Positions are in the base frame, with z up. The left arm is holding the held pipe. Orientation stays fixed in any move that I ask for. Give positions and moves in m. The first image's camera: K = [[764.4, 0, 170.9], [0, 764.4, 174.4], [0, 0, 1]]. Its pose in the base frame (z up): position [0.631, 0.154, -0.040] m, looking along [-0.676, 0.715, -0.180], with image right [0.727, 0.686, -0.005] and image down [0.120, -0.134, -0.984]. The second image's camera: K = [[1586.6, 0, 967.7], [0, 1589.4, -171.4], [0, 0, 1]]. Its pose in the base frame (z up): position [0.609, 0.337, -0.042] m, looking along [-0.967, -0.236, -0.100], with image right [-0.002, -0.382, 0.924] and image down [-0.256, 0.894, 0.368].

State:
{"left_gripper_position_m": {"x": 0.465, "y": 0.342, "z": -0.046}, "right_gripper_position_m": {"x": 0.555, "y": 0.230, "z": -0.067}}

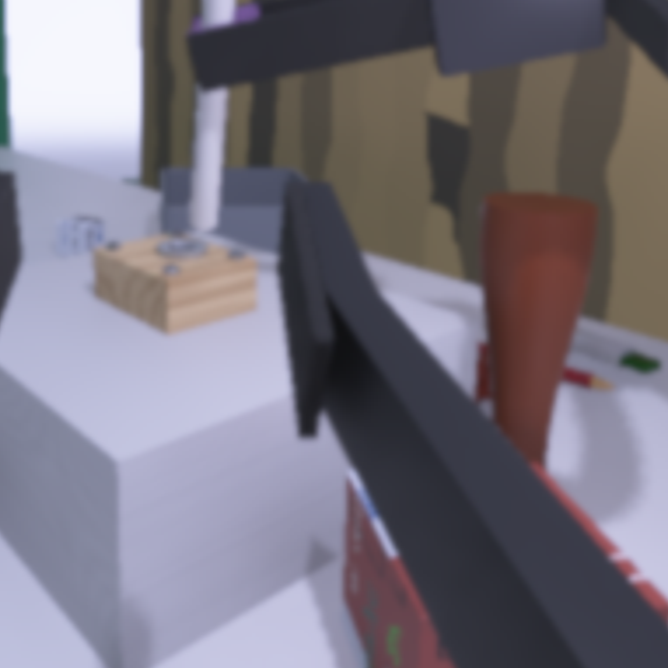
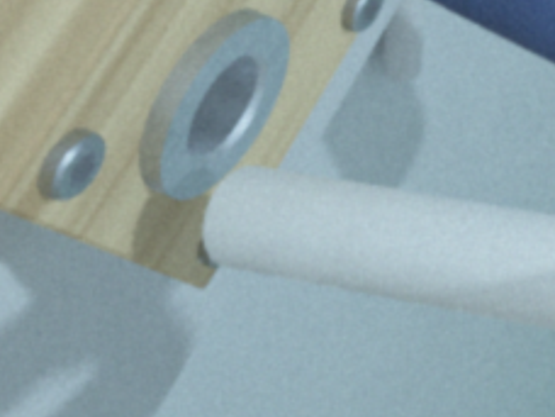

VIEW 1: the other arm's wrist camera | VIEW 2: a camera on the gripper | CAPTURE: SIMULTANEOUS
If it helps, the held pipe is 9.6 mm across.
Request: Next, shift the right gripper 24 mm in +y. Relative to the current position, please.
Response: {"x": 0.000, "y": 0.024, "z": 0.000}
